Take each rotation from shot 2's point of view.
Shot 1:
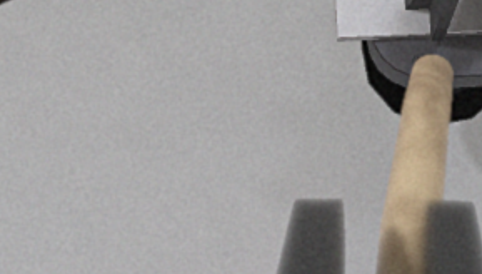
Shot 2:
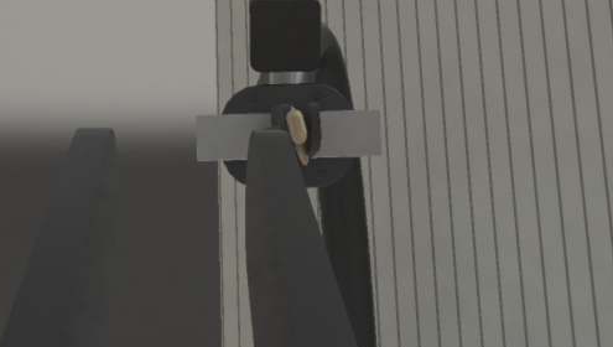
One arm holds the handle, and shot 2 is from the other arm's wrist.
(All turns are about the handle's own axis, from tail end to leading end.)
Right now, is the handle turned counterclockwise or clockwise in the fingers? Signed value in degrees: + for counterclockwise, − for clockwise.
12
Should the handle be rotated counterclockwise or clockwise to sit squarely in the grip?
clockwise
